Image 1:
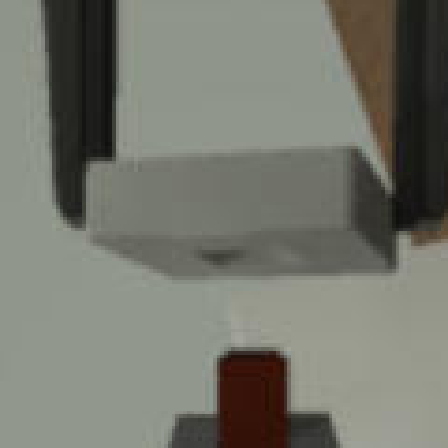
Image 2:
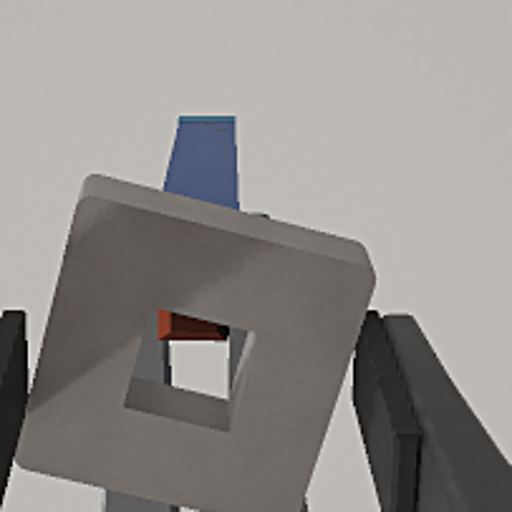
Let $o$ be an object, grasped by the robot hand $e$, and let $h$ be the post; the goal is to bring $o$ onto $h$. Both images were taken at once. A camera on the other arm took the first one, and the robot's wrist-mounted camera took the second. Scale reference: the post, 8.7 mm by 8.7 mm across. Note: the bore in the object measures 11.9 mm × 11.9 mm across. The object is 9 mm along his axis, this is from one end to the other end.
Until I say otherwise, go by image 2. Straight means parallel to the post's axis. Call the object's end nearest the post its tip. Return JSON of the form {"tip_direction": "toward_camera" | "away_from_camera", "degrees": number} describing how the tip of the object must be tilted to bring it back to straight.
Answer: {"tip_direction": "away_from_camera", "degrees": 5.1}
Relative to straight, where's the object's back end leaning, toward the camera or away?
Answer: It's leaning away from the camera.
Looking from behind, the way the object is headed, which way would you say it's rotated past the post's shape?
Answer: Clockwise.
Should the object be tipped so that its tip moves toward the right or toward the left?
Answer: Its tip should move toward the right.
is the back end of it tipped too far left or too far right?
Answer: right
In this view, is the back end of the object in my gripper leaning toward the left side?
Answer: No
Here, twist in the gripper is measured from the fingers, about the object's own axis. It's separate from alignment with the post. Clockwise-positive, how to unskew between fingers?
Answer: -15.0°
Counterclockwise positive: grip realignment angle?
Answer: +15.0°
